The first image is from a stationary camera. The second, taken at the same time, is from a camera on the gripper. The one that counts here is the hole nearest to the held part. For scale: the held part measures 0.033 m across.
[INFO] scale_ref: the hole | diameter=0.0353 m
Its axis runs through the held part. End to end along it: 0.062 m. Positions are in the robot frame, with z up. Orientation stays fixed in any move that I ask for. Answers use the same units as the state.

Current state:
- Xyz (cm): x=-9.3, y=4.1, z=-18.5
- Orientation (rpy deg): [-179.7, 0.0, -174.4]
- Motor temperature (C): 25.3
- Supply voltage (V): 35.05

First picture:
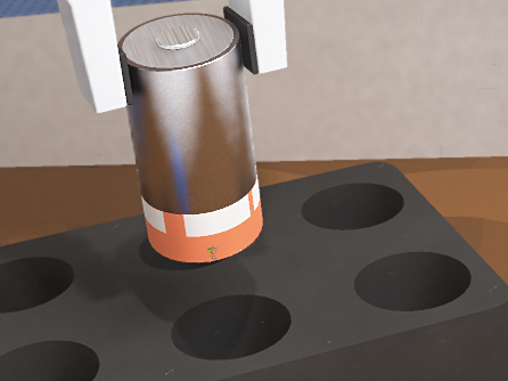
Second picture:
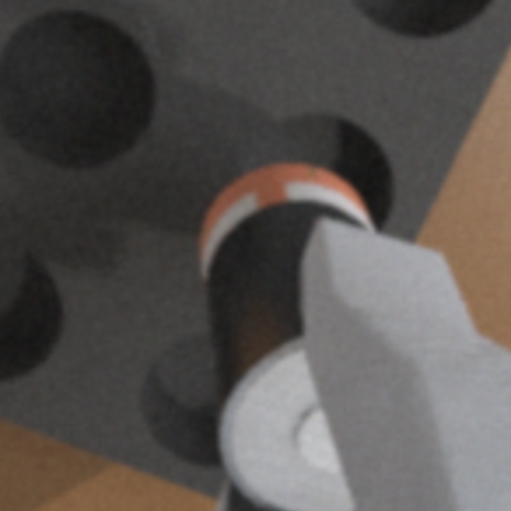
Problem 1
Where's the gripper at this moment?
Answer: x=-9.3, y=4.1, z=-18.5
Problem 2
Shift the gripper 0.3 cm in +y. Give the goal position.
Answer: x=-9.3, y=4.4, z=-18.5
